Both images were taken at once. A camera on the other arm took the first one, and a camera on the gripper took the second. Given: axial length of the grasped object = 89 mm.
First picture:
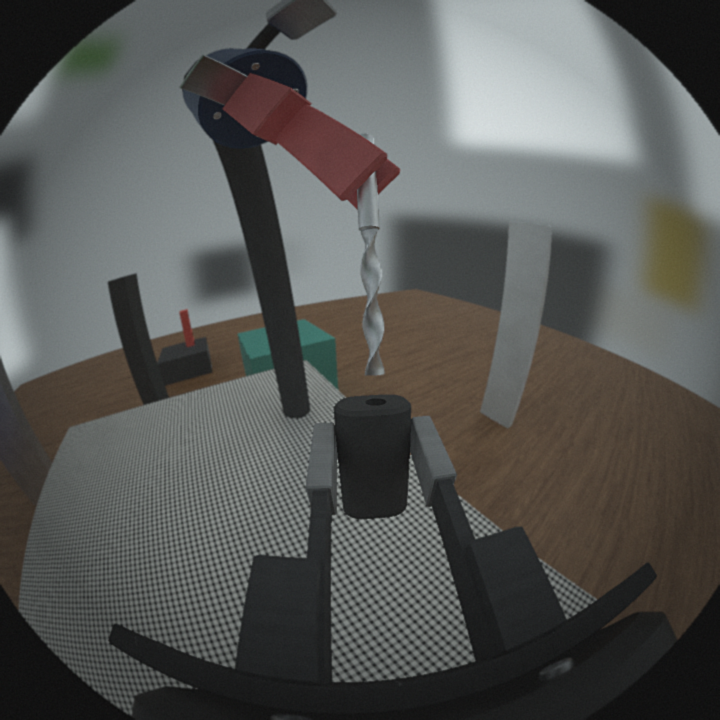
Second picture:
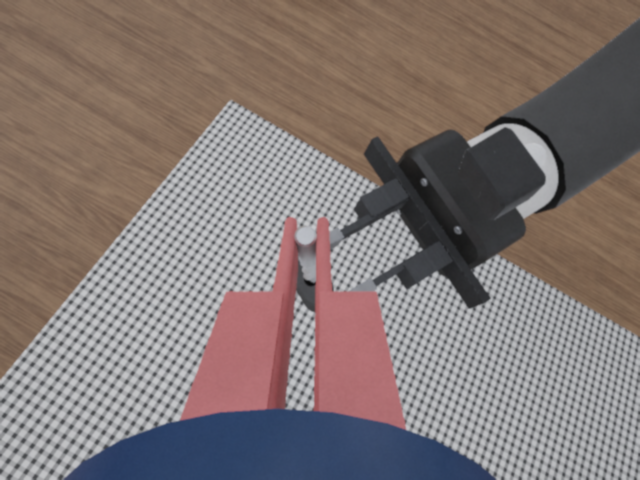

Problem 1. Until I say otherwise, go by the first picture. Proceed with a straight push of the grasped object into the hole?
Yes. It's lined up and straight, so slide it straight in.
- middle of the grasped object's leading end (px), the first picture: [374, 374]
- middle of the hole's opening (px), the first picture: [375, 401]
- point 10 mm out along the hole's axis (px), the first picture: [375, 374]
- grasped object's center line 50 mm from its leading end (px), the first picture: [369, 227]
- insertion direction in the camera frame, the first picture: [0.04, 0.98, 0.19]
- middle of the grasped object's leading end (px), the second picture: [310, 276]
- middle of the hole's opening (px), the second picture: [311, 279]
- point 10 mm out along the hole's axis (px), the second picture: [310, 276]
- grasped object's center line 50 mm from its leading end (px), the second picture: [308, 258]
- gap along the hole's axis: 10 mm
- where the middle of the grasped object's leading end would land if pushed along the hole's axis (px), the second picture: [311, 279]
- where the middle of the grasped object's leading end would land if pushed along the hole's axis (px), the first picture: [375, 401]
